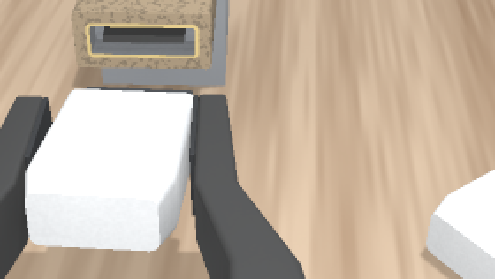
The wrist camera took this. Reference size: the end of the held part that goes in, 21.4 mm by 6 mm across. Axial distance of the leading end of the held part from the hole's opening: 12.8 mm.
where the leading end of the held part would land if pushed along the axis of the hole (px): (147, 67)
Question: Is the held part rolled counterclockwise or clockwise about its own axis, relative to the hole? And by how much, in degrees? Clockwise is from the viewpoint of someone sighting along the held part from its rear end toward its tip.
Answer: counterclockwise, 1°
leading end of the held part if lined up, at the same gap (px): (135, 73)
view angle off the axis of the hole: 31°
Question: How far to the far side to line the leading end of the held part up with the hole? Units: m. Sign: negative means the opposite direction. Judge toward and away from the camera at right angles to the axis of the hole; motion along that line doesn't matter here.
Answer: -0.006
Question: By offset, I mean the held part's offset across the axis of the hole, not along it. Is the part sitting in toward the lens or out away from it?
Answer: out
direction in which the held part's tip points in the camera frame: [0.07, -0.44, 0.90]
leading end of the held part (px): (140, 100)
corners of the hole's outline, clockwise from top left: (88, 26), (195, 28), (195, 55), (91, 53)
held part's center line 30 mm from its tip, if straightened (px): (120, 200)
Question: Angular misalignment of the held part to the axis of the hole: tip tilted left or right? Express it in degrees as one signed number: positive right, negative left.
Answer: 5
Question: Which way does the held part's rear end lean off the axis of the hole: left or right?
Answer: left
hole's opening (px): (142, 41)
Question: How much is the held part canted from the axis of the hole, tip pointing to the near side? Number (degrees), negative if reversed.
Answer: -4
